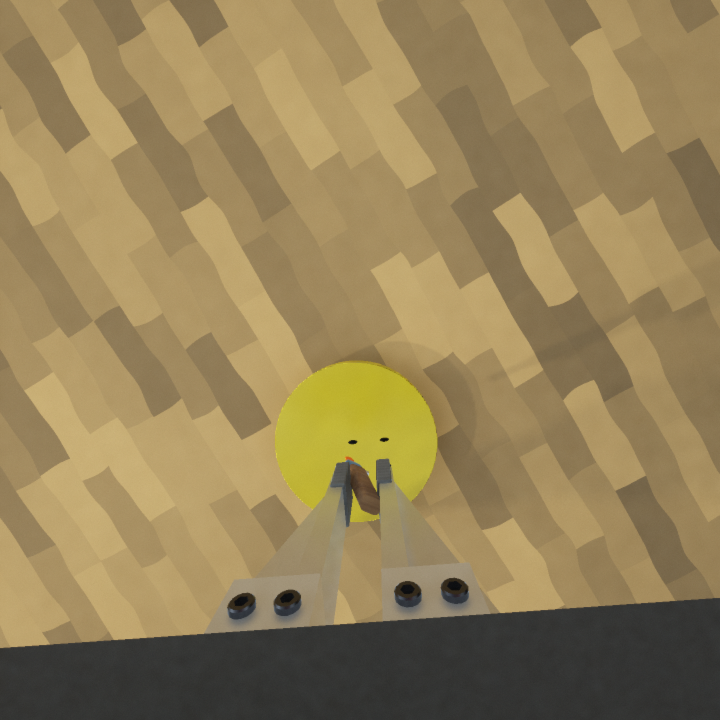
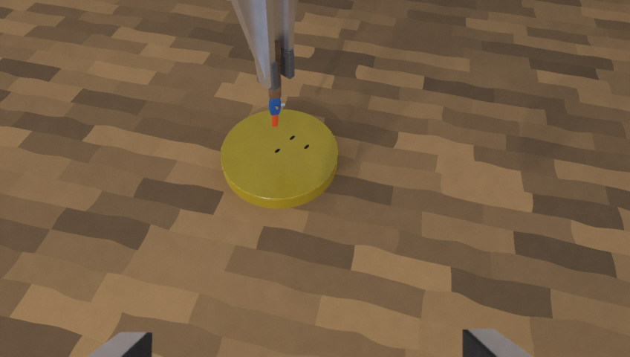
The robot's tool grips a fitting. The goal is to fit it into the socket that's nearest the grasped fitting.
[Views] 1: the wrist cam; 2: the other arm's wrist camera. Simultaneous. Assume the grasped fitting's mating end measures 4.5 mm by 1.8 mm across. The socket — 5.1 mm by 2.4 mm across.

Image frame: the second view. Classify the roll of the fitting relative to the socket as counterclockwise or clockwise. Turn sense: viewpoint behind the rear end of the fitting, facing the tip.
Clockwise
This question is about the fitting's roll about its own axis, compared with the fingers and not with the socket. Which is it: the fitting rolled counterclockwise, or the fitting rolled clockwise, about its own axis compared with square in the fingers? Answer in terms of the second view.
Clockwise
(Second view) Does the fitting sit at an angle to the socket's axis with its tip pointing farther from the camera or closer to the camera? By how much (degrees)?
Closer, 11 degrees
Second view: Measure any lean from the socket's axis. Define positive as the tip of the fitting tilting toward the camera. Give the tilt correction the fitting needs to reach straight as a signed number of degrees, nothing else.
-11
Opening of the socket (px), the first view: [352, 442]
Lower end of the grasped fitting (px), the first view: [349, 458]
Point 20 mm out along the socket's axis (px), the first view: [350, 454]
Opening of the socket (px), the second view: [277, 150]
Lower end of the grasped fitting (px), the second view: [274, 126]
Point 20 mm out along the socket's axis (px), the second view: [275, 132]
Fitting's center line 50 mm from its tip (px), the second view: [274, 58]
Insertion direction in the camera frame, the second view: [-0.02, 0.59, 0.81]
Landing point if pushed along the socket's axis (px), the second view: [277, 150]
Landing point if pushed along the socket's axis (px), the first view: [352, 441]
